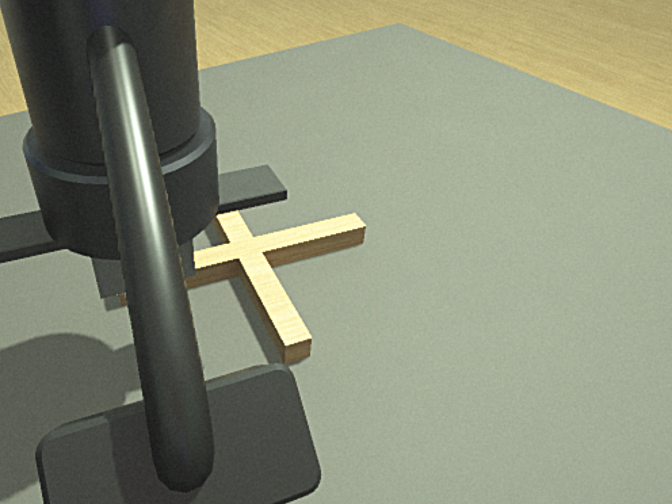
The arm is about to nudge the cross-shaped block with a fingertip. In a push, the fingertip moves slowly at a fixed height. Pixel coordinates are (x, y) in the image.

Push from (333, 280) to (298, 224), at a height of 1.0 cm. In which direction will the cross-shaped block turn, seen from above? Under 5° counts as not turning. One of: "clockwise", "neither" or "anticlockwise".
anticlockwise
